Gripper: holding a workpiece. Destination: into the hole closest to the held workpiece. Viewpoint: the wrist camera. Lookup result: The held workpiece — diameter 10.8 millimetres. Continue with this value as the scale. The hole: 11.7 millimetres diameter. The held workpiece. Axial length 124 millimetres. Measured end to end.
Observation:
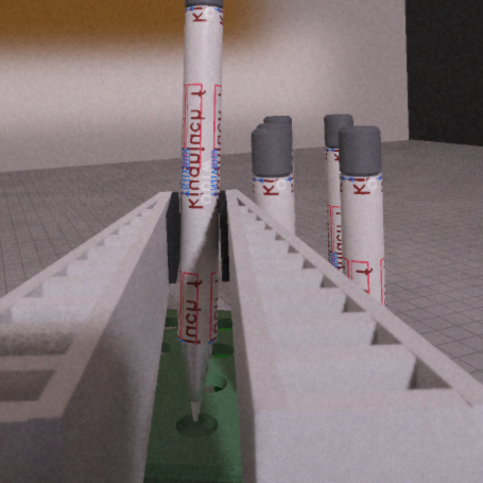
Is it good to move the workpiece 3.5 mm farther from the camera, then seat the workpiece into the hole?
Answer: No. Tilt the workpiece's tail end 3° left and 5° closer to the camera, pivoting on its leading end. Then make that move, and slide it straight in.

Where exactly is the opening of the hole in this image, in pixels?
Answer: (197, 425)

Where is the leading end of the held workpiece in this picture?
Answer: (195, 420)

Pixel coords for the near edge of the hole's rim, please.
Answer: (197, 437)

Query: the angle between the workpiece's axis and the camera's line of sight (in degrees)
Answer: 65°

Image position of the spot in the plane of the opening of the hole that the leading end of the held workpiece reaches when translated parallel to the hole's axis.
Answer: (196, 432)
